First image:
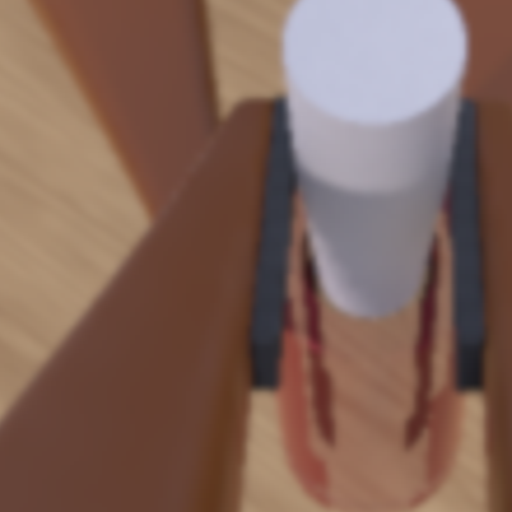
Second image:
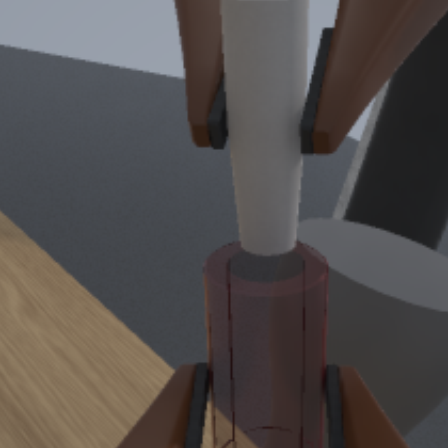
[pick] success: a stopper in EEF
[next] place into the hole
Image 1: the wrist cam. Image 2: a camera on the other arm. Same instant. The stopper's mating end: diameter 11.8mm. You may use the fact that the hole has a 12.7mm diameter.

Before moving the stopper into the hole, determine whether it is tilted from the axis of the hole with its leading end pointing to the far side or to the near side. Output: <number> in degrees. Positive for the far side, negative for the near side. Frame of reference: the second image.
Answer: -1
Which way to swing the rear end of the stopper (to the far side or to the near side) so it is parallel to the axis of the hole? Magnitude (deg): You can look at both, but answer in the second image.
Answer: 1 deg to the near side
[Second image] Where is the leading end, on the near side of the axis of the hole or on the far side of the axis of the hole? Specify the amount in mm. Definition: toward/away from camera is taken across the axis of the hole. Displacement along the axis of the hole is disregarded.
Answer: 2.6 mm to the far side
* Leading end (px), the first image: (371,269)
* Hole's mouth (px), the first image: (370,252)
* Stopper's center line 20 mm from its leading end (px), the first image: (372,165)
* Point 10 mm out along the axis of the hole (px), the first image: (369,201)
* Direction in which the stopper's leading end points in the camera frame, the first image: [-0.04, 0.58, 0.82]
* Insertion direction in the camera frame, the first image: [-0.03, 0.59, 0.80]
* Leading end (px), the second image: (268,243)
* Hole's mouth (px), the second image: (266,263)
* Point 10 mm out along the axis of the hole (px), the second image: (265,206)
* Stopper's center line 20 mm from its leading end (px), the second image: (266,123)
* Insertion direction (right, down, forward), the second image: [0.00, 0.89, 0.45]
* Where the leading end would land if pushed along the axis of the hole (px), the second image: (268,256)
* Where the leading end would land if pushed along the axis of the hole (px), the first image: (371,279)
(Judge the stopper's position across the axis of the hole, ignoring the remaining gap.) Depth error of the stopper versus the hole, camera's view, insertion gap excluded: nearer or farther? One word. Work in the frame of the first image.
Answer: nearer
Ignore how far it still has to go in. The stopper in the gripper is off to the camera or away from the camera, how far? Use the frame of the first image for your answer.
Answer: To the camera, 2.6 mm.
